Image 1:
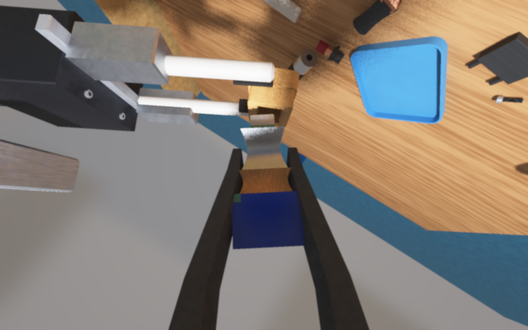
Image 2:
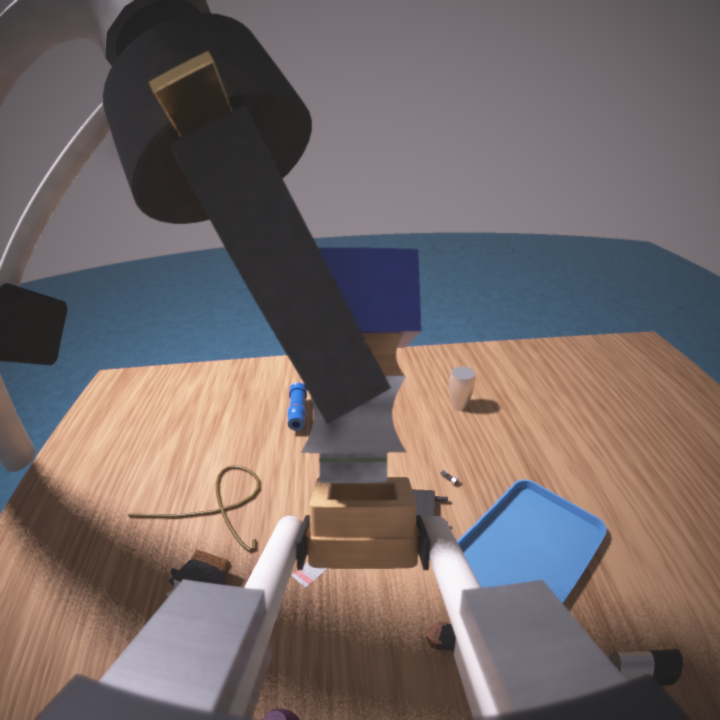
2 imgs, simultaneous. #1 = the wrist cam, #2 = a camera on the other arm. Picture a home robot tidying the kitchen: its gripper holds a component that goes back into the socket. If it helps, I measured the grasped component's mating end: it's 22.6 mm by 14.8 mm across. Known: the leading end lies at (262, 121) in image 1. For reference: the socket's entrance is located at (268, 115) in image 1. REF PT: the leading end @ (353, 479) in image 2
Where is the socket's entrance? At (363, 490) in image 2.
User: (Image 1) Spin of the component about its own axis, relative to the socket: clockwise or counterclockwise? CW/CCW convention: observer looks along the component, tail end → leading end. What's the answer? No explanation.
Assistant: Counterclockwise
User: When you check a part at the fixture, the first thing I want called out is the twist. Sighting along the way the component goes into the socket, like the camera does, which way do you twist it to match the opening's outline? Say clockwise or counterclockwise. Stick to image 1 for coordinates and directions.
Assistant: clockwise
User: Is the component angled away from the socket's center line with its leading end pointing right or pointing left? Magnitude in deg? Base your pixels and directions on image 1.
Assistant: Left, 11°
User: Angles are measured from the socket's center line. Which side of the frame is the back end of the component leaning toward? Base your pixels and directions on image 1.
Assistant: Right
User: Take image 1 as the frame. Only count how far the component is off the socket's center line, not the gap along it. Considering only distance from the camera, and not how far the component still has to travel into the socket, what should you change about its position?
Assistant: Move it farther from the camera
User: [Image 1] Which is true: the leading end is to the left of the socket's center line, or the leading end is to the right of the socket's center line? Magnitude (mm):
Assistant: Left, 4 mm
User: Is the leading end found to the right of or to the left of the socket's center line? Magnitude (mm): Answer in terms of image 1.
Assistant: Left, 4 mm
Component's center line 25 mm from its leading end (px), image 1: (264, 157)
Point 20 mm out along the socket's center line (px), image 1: (264, 143)
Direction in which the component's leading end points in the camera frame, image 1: [-0.05, -0.98, 0.20]
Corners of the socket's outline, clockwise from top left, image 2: (331, 482), (394, 482), (397, 499), (328, 499)
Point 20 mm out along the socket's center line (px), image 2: (363, 438)
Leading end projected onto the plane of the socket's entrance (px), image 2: (353, 494)
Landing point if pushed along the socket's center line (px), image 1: (263, 112)
